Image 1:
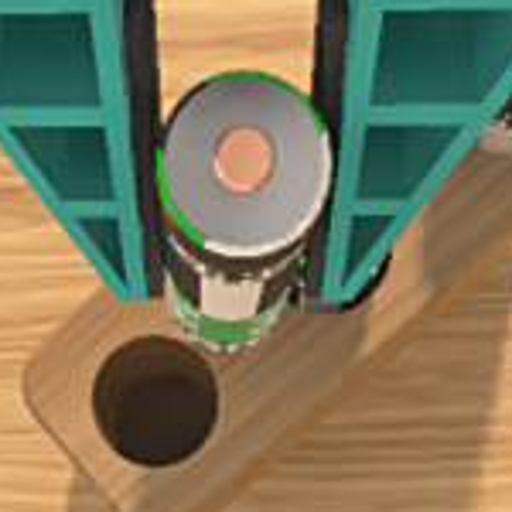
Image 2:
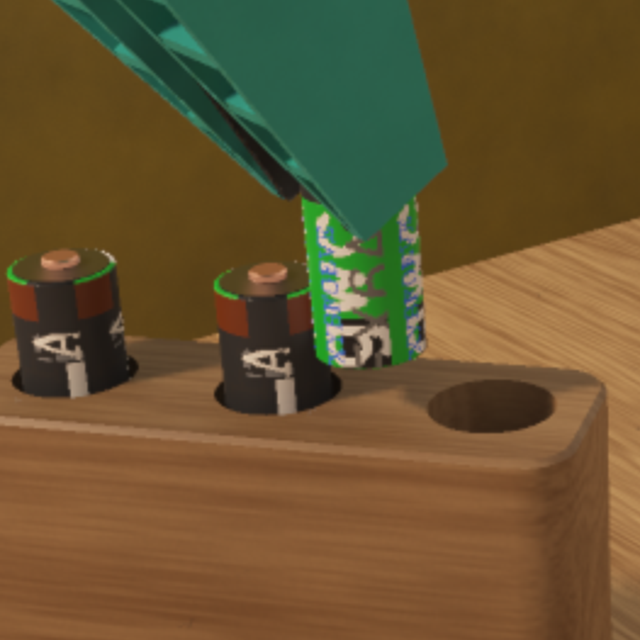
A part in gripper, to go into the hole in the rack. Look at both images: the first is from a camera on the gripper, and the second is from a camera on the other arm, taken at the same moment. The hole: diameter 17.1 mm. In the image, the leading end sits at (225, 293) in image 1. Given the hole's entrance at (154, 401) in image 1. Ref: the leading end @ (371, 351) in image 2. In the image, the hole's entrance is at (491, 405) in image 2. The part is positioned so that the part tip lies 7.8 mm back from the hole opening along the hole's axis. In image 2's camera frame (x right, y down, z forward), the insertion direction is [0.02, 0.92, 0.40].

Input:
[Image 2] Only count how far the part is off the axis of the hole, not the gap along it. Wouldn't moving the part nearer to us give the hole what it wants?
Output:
Yes
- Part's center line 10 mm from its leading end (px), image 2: (365, 277)
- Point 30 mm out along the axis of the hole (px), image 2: (482, 186)
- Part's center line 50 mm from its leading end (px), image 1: (244, 162)
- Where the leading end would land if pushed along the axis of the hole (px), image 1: (225, 306)
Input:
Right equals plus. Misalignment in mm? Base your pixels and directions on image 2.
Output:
-15.1 mm
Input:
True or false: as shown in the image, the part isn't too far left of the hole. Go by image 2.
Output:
False
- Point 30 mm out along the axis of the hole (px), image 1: (136, 367)
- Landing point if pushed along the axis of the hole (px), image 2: (375, 406)
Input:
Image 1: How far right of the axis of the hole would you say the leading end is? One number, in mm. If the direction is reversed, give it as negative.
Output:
9.4
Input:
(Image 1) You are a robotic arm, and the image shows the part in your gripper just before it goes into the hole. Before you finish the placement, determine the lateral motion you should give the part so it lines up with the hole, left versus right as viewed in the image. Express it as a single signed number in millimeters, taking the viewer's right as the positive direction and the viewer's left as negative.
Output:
-9.4 mm
